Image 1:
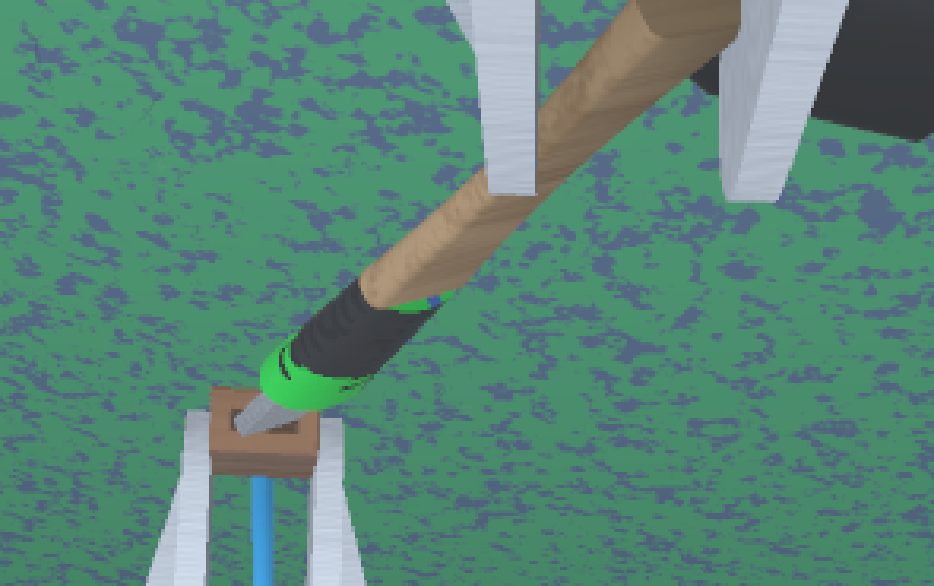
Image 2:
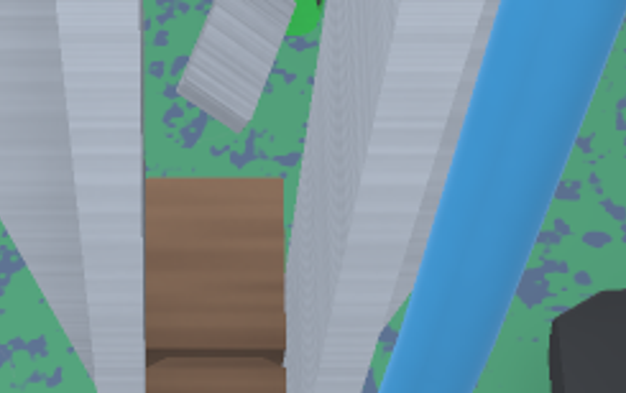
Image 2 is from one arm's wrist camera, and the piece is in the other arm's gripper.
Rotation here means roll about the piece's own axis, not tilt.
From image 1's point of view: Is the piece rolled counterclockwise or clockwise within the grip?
Counterclockwise
